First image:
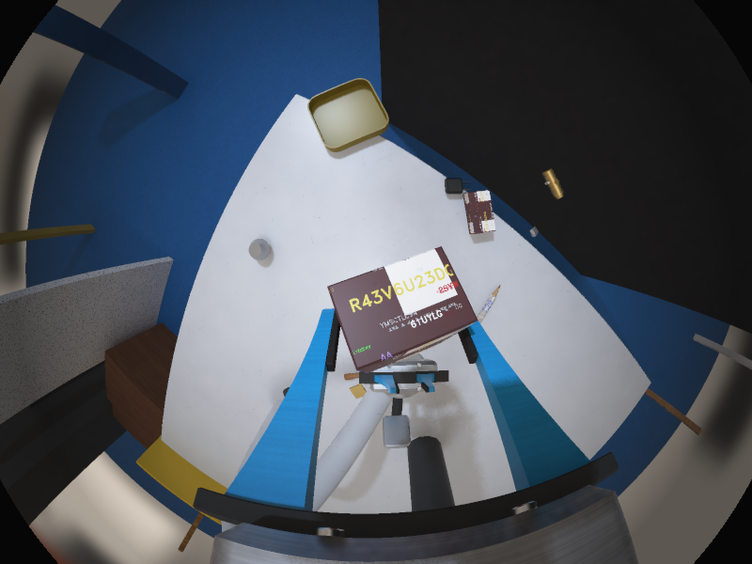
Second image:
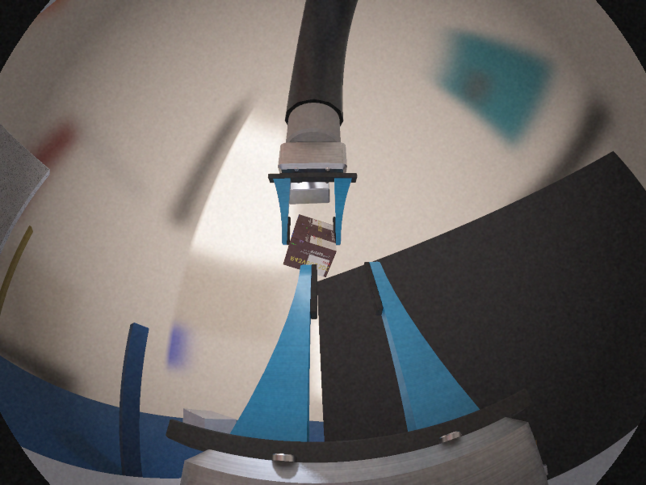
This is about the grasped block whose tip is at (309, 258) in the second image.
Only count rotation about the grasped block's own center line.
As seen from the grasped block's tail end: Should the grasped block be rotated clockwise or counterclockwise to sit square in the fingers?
clockwise
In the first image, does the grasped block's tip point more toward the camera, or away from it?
away
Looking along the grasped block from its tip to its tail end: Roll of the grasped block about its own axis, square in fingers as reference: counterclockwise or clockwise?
clockwise
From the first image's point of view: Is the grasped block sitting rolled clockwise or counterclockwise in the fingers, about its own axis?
counterclockwise
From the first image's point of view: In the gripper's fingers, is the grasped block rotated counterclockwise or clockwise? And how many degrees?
counterclockwise, 19 deg
